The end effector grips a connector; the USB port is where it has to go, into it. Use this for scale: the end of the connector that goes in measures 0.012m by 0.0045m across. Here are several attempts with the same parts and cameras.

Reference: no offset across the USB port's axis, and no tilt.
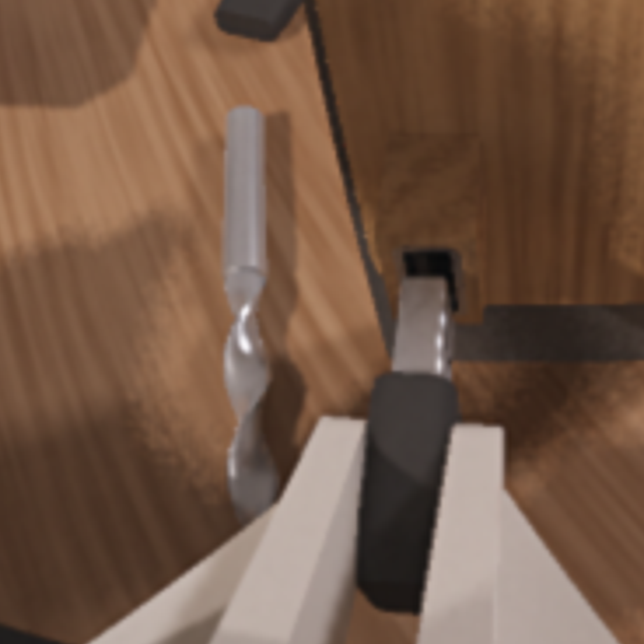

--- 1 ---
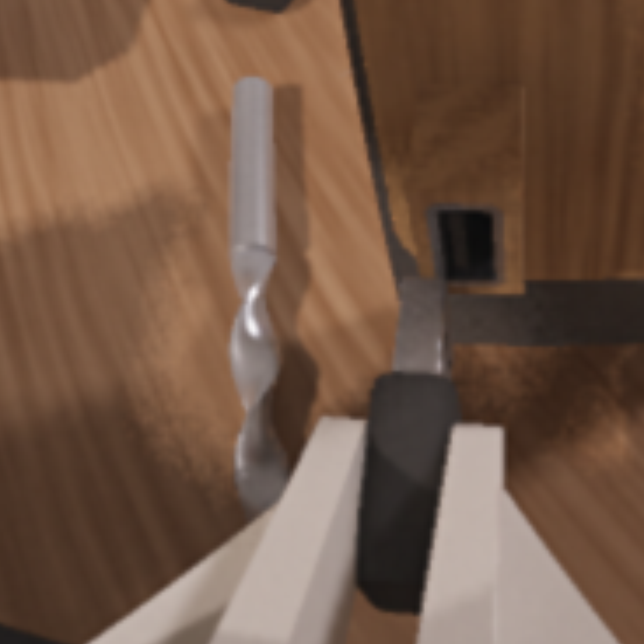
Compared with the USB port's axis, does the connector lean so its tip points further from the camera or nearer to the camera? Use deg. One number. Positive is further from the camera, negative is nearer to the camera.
-0.1
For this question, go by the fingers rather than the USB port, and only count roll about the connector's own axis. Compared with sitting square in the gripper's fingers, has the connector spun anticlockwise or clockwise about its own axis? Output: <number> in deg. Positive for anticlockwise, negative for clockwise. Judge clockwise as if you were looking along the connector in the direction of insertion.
0.0
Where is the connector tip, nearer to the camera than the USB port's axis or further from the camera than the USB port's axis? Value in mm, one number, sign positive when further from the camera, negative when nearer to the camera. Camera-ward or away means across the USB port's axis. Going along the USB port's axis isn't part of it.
11.8
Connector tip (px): (429, 305)
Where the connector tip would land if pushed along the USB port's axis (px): (429, 304)

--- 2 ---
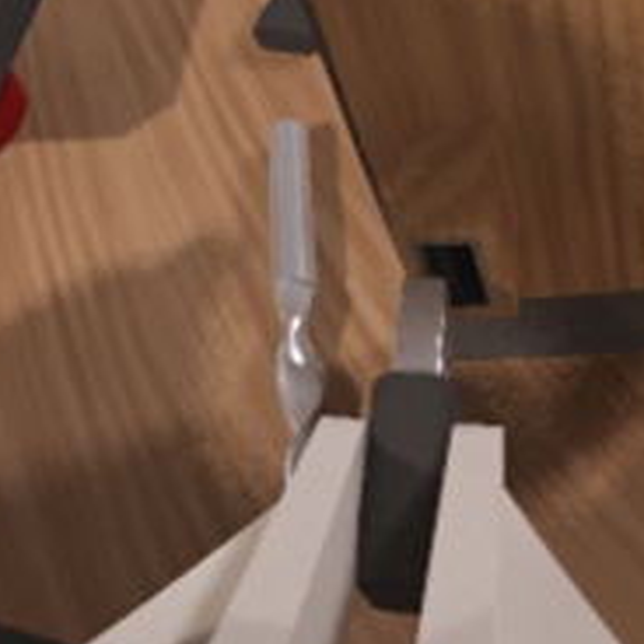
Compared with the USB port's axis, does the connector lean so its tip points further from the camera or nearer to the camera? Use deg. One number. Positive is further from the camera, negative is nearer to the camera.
0.0
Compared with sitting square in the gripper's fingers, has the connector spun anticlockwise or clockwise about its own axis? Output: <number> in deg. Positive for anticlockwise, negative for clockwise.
-0.3
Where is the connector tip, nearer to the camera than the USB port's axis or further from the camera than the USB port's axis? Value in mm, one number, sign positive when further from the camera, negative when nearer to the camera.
3.1
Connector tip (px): (429, 305)
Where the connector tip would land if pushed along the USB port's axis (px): (430, 289)

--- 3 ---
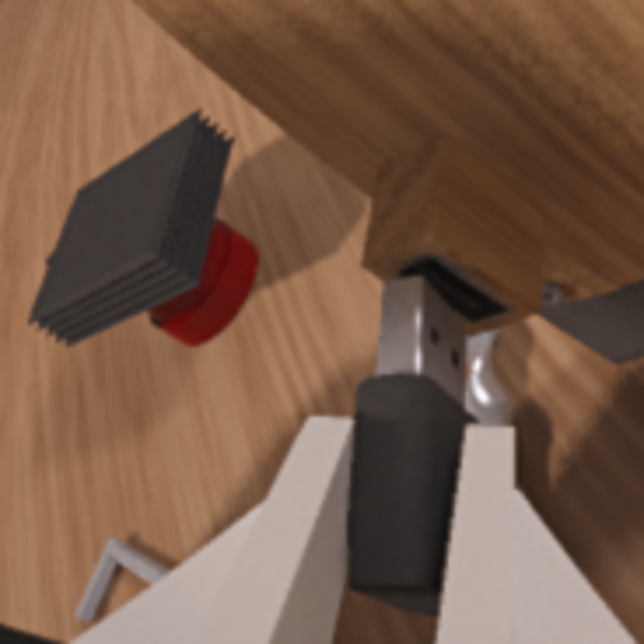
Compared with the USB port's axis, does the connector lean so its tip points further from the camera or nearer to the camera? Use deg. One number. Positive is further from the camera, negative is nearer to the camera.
-1.3
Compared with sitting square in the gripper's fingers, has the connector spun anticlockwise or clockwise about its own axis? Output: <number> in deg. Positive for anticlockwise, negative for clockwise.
18.8
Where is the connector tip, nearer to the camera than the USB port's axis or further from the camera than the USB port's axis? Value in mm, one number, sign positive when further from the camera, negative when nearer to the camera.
0.4
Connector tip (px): (426, 304)
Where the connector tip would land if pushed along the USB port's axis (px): (427, 291)

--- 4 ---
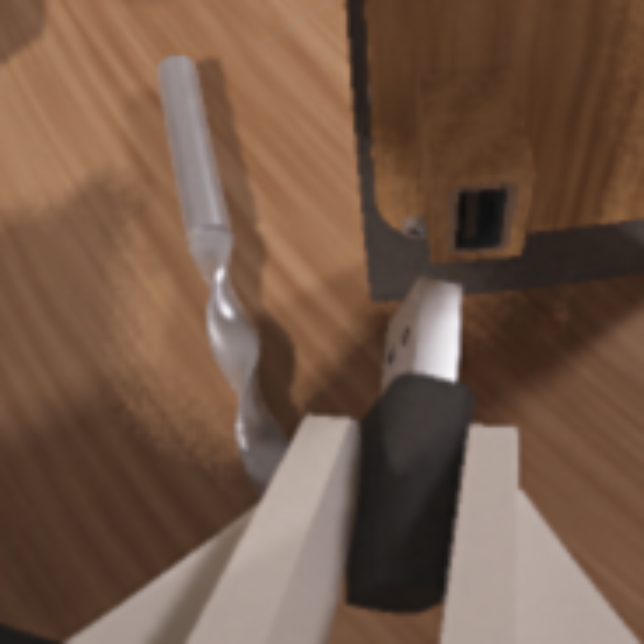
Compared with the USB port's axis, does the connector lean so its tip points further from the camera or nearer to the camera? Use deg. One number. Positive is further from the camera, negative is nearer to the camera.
5.3
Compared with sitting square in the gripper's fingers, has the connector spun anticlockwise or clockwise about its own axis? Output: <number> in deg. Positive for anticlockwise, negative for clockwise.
-22.8
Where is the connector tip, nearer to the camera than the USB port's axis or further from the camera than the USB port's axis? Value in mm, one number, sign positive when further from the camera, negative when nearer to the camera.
4.2
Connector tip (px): (424, 305)
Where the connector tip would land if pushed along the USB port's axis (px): (416, 248)

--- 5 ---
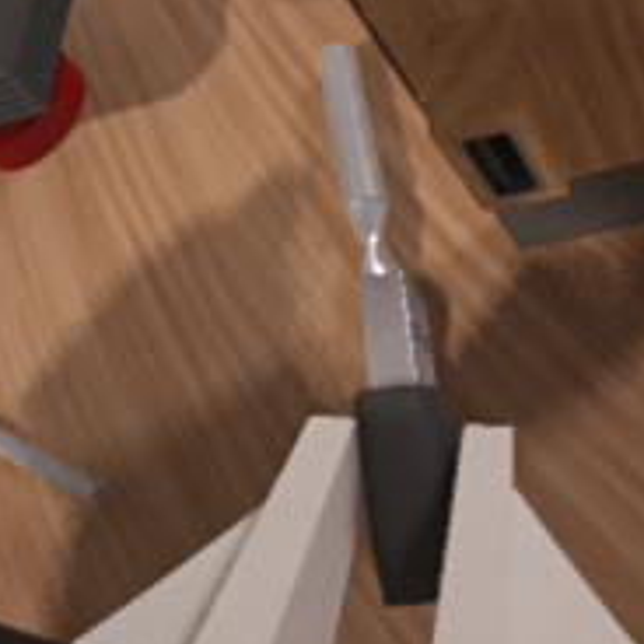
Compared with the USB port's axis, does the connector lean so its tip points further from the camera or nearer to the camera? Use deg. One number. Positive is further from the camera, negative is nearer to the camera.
-6.9
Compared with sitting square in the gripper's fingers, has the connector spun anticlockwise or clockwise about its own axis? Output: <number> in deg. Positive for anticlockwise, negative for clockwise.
4.2
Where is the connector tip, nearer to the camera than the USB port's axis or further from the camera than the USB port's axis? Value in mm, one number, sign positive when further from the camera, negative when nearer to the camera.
3.5
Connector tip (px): (392, 289)
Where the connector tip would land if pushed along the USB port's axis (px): (393, 185)

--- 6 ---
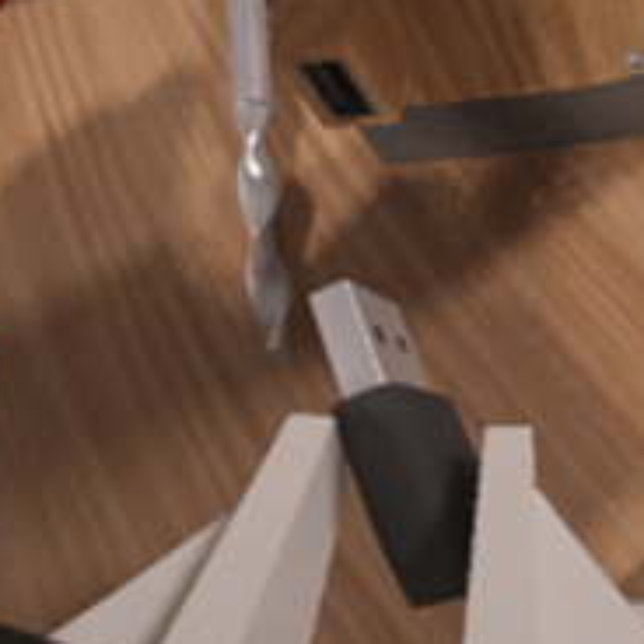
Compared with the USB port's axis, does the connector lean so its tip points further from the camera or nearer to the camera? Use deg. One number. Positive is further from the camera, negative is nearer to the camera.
6.1
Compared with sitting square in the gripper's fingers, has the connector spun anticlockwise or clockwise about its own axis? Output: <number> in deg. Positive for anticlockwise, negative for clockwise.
18.3
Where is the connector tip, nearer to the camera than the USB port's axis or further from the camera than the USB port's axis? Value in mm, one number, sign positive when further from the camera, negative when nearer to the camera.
-1.6
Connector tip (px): (354, 299)
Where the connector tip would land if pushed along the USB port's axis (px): (369, 87)

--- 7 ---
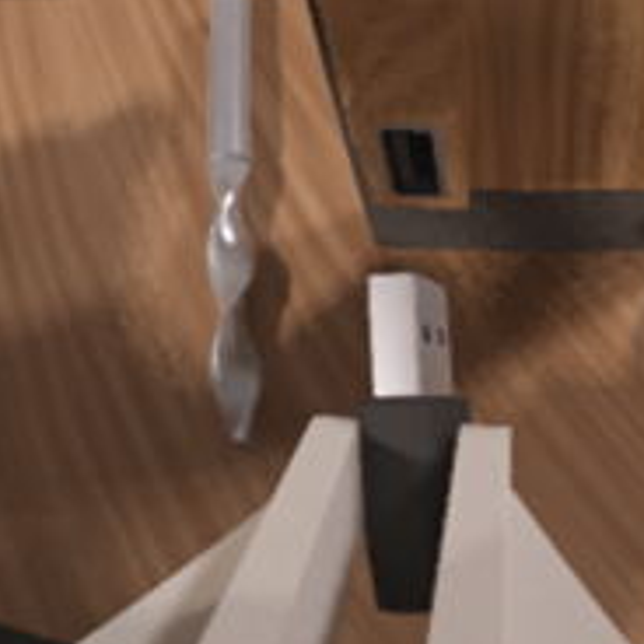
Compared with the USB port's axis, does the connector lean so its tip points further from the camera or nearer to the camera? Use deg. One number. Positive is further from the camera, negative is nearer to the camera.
-16.5
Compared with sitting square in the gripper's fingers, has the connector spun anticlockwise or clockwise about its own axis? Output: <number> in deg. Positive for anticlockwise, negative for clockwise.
9.1
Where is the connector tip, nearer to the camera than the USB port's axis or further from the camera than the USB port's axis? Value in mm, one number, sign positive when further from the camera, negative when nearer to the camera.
5.3
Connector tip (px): (408, 281)
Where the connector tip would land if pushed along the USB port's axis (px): (416, 190)
